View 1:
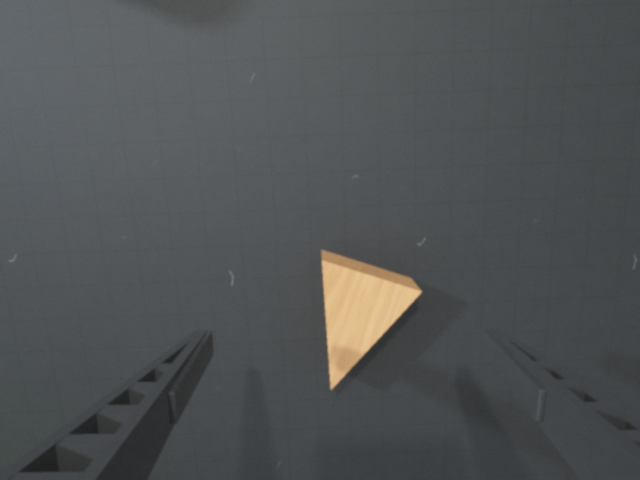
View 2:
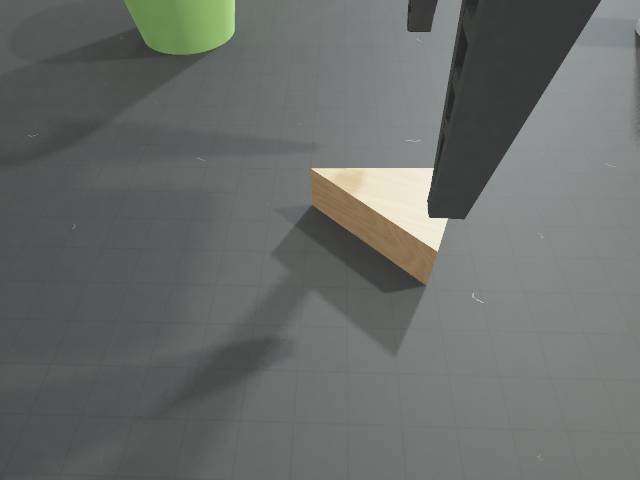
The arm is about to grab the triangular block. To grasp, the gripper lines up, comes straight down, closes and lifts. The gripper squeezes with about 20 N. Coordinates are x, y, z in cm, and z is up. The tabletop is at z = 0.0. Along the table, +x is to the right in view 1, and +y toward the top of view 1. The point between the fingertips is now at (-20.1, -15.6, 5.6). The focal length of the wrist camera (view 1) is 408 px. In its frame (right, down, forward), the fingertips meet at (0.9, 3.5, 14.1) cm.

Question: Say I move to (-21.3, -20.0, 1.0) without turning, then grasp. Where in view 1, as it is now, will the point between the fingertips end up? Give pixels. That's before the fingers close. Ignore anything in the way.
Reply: (312, 386)

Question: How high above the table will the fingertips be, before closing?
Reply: 1.0 cm

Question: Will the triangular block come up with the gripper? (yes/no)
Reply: no

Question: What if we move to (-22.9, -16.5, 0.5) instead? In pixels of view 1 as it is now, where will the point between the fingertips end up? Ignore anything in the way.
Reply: (278, 313)

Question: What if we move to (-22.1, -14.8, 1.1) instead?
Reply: (294, 281)

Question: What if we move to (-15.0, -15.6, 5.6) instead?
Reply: (491, 341)

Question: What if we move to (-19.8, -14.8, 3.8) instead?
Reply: (350, 303)

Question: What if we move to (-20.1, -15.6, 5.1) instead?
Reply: (345, 335)

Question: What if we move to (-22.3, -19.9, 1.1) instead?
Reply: (290, 387)

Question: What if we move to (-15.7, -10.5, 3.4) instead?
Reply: (461, 188)
